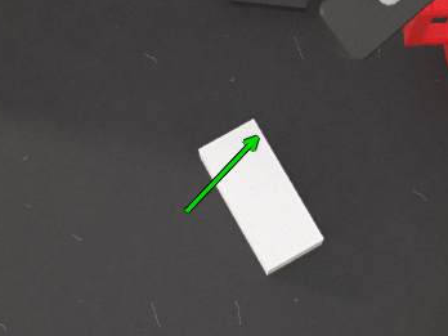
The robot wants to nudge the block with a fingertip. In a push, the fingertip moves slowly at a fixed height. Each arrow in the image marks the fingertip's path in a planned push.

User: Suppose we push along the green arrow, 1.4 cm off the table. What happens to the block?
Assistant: It slides, and turns clockwise by about 40° (seen from above).
